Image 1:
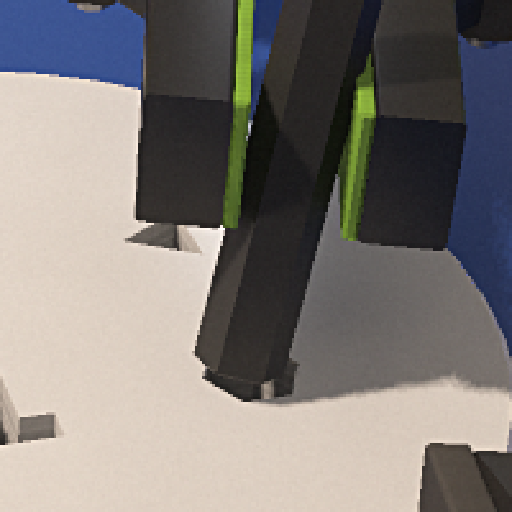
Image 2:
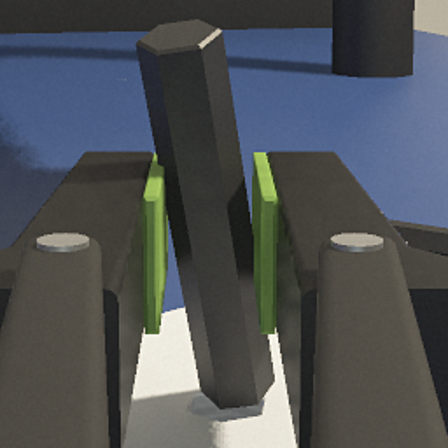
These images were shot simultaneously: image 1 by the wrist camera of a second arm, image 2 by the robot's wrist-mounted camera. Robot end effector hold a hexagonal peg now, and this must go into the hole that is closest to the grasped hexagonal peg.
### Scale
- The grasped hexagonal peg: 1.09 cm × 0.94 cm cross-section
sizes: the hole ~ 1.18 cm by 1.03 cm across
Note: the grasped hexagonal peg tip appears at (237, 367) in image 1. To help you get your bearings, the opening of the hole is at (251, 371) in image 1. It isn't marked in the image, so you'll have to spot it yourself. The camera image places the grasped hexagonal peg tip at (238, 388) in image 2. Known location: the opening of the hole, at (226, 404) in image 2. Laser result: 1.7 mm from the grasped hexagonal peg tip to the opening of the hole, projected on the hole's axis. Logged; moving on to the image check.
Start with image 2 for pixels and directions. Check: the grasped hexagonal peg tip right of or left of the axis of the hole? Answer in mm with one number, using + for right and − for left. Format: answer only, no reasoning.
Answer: 1.7
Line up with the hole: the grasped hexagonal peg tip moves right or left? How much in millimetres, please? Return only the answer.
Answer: 1.7 mm left
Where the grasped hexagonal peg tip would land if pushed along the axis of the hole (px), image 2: (238, 399)
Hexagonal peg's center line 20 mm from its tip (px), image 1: (279, 206)
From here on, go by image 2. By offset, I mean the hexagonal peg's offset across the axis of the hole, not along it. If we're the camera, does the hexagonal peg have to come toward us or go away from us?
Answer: toward us
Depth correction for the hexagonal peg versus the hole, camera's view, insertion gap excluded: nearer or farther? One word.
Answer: nearer
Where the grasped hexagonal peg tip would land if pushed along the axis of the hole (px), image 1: (236, 379)
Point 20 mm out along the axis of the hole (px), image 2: (226, 269)
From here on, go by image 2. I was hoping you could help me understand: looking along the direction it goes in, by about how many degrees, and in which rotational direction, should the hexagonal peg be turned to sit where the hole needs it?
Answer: 23° counterclockwise
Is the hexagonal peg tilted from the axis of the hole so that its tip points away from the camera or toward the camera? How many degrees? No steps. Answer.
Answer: 17 degrees away
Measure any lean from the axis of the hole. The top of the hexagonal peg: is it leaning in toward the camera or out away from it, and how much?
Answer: In toward the camera, 17 degrees
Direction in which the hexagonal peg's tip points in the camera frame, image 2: [0.14, 0.88, 0.45]
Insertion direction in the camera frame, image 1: [-0.06, 0.88, 0.46]
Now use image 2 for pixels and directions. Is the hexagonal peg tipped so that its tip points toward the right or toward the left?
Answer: Its tip points toward the right.
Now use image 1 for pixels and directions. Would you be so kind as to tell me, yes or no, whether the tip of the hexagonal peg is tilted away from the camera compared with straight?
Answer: No
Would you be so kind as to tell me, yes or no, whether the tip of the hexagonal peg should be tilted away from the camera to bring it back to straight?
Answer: Yes
